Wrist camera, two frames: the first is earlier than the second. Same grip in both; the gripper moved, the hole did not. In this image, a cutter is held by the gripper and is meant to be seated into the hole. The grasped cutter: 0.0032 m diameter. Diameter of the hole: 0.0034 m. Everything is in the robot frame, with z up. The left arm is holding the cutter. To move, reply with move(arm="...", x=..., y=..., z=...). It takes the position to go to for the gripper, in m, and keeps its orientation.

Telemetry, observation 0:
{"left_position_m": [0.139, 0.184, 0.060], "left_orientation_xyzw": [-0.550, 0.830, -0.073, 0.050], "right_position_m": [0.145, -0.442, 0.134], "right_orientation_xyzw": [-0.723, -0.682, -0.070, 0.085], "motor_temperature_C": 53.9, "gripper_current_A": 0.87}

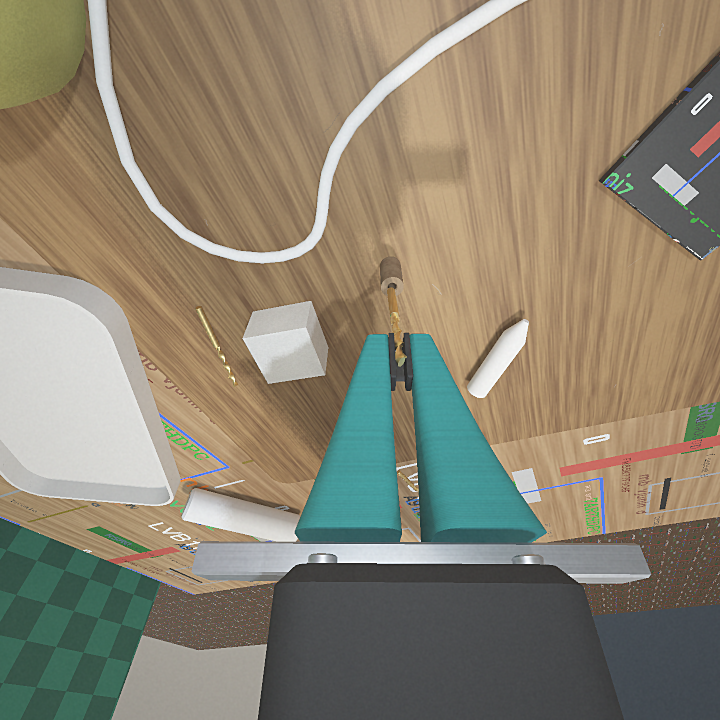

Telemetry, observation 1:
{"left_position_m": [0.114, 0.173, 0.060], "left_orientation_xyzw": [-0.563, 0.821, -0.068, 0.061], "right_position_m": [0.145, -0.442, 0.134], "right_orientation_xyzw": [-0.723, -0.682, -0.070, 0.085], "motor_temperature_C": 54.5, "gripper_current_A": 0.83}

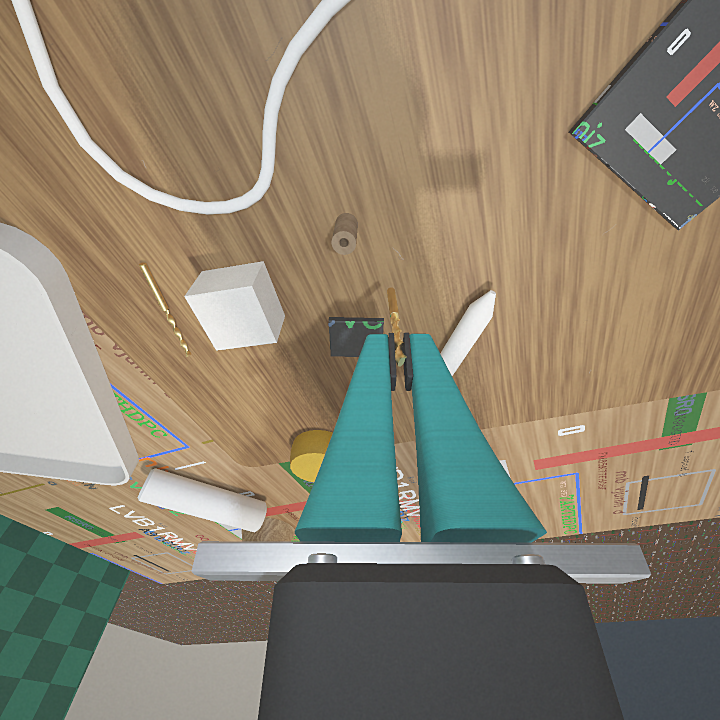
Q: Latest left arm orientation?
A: [-0.563, 0.821, -0.068, 0.061]
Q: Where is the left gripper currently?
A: [0.114, 0.173, 0.060]
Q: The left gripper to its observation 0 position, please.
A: move(arm="left", x=0.139, y=0.184, z=0.060)
